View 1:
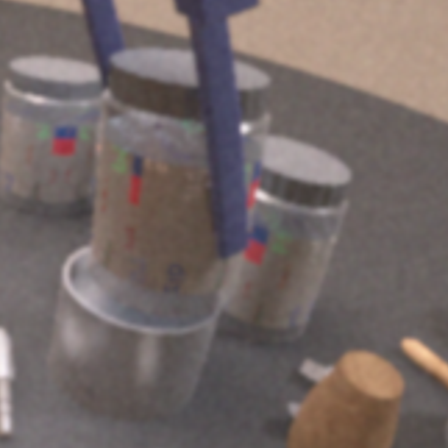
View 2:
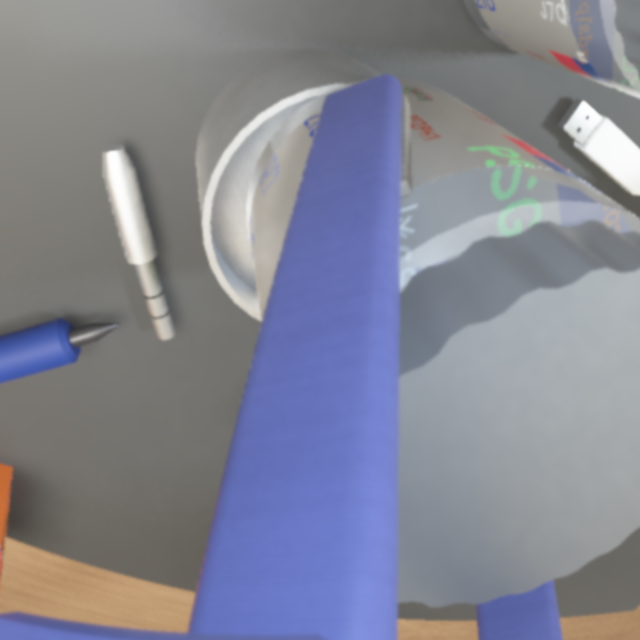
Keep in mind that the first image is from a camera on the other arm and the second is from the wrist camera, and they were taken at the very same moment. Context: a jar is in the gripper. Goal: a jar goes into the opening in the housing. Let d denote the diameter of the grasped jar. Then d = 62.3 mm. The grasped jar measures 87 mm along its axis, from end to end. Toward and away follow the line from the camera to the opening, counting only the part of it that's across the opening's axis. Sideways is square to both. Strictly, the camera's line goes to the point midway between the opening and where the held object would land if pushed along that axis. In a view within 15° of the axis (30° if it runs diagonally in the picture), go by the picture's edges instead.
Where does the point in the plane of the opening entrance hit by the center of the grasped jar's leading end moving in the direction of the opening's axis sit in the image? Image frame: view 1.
x=161, y=280
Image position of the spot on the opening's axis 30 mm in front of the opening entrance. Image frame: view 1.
x=158, y=217
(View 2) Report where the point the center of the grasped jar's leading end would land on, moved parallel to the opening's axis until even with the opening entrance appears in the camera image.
x=376, y=202
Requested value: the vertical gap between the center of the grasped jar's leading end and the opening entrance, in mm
1.7 mm
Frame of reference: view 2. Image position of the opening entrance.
x=344, y=221
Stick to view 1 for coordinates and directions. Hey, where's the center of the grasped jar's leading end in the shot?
x=162, y=276
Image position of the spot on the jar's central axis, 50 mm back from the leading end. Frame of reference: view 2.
x=454, y=320
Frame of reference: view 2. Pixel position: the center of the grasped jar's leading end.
x=378, y=205
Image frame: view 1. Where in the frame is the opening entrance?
x=143, y=283
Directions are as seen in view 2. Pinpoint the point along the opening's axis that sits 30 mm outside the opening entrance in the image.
x=383, y=284
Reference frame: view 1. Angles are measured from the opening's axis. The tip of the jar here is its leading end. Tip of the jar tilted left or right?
Right
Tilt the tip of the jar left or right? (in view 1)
Left
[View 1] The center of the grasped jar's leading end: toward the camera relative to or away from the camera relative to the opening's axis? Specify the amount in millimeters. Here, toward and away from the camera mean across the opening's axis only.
away, 5.8 mm
